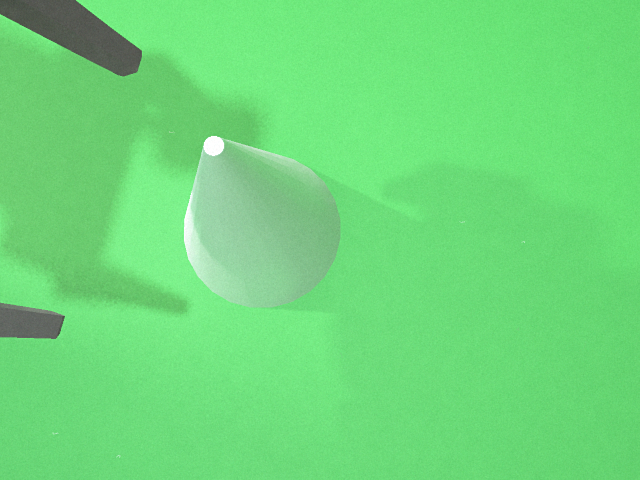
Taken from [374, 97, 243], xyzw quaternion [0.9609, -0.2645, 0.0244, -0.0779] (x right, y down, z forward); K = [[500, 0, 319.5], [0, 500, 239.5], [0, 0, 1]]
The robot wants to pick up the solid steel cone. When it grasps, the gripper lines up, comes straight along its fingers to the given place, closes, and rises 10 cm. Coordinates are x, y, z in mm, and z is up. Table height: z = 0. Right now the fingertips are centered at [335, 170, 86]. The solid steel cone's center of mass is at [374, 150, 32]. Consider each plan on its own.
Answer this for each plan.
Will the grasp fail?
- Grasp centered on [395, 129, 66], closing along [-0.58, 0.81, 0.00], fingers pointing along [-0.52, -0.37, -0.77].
Yes
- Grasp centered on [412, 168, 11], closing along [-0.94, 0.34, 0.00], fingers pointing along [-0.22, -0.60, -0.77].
Yes
